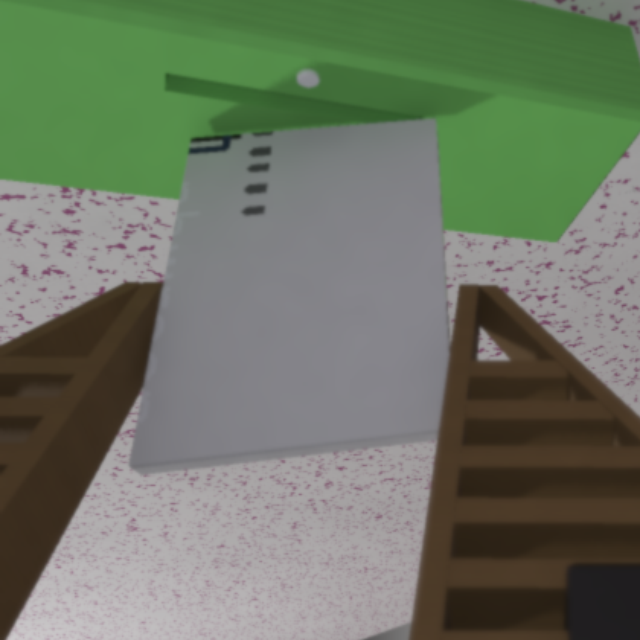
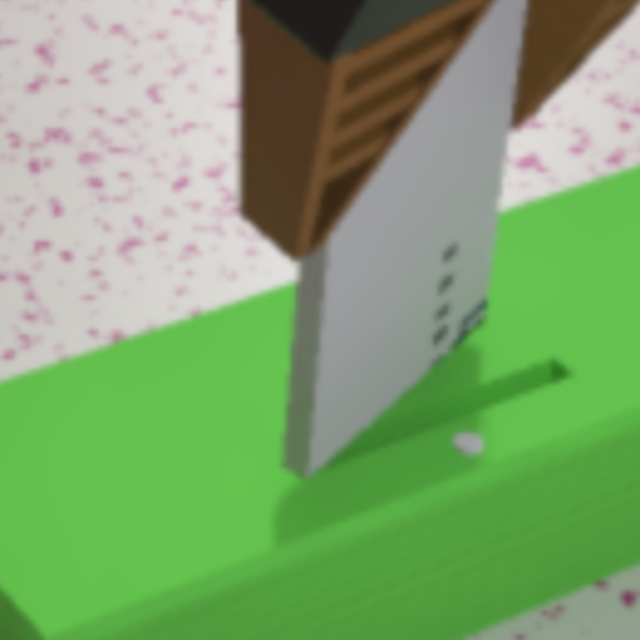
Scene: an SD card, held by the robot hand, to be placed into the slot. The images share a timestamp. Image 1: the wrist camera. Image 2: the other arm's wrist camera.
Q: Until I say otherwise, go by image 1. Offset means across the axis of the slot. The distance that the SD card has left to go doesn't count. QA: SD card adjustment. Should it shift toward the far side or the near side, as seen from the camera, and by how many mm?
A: Near side, 2.9 mm
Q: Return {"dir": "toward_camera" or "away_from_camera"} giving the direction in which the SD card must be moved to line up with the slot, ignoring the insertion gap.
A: {"dir": "toward_camera"}
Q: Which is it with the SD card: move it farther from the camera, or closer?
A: Move it closer to the camera, 2.9 mm.
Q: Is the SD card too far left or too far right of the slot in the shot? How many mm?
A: Right, 1.7 mm
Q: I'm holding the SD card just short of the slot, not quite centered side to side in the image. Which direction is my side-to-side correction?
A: Leftward.
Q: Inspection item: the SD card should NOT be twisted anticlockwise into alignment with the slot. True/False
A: True
